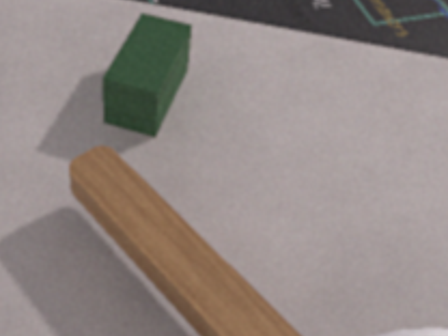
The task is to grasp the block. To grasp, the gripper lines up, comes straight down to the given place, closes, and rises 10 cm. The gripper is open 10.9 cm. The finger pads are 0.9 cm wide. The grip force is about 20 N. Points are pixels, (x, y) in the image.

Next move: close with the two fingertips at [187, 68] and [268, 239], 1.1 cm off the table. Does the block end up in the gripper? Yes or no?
No
